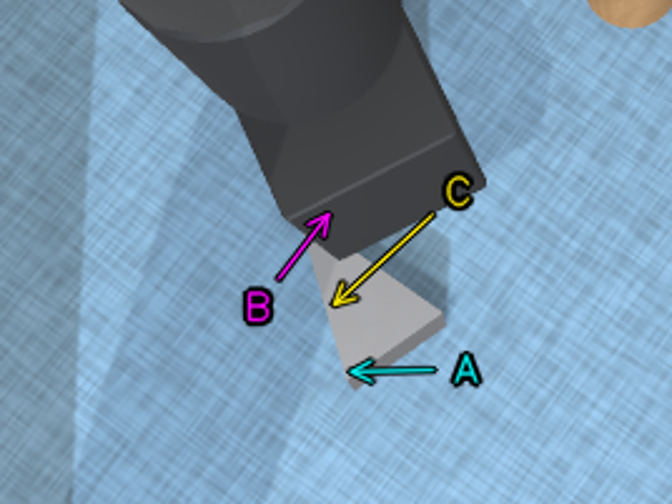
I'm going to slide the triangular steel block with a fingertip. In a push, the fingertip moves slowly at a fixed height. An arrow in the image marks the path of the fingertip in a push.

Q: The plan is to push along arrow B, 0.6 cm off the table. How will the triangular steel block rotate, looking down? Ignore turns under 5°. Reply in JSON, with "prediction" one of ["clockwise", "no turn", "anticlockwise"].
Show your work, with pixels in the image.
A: The push goes from (279, 278) to (328, 214).
In the image, it goes mostly up.
The center of mass is at (365, 307). Projected to the push's height, it's at (367, 311).
The push's line passes left of the center of mass.
Pushing up, left of the center of mass, turns it clockwise.
Answer: {"prediction": "clockwise"}
